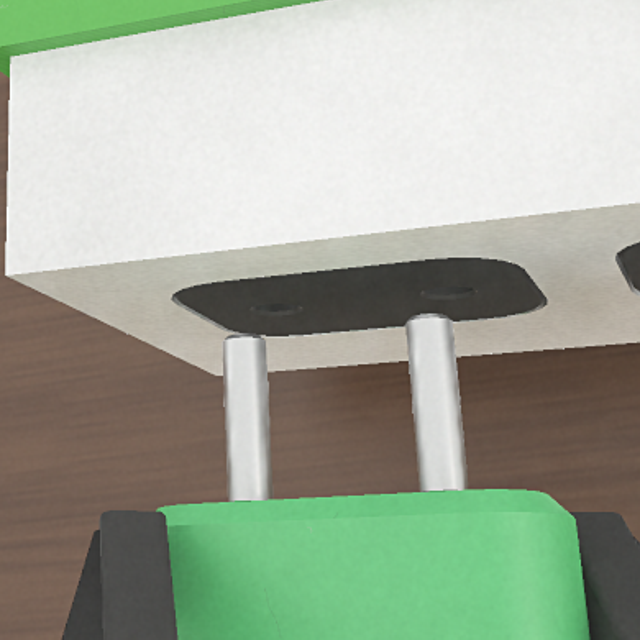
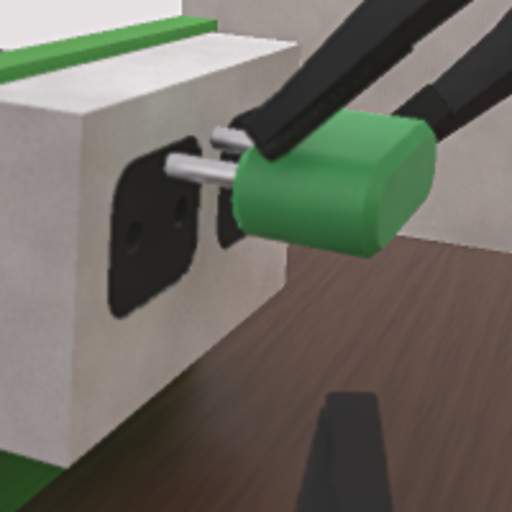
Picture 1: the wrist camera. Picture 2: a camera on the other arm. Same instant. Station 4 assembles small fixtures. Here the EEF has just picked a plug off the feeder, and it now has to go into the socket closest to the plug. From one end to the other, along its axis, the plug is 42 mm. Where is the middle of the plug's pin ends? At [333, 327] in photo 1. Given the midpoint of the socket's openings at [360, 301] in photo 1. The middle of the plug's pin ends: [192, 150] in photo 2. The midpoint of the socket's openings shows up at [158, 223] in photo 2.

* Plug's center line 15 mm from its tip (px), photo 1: [343, 486]
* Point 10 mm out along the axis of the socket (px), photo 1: [367, 395]
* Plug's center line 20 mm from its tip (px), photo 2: [292, 167]
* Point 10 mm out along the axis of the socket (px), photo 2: [206, 232]
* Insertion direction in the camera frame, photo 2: [-0.93, -0.11, 0.36]
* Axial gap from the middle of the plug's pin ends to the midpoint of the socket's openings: 5.7 mm
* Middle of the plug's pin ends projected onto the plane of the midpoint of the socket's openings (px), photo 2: [164, 146]
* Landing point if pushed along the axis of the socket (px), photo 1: [329, 270]
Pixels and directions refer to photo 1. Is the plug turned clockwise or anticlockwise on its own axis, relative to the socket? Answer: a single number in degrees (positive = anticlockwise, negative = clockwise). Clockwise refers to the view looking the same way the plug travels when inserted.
4
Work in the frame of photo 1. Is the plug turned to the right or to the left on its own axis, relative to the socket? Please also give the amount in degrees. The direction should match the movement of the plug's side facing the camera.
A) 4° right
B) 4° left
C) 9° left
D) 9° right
B
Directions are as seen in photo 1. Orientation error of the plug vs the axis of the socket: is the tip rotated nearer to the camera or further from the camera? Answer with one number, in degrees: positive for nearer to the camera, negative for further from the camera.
0
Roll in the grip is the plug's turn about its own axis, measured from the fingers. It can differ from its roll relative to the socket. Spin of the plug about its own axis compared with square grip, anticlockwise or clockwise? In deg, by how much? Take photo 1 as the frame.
29° anticlockwise
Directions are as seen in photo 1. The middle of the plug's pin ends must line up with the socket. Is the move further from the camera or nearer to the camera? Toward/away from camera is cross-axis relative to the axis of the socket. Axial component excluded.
Further
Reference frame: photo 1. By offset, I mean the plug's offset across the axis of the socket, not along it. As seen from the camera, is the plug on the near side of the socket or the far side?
near
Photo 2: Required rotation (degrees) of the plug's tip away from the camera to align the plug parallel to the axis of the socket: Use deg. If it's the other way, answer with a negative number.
0
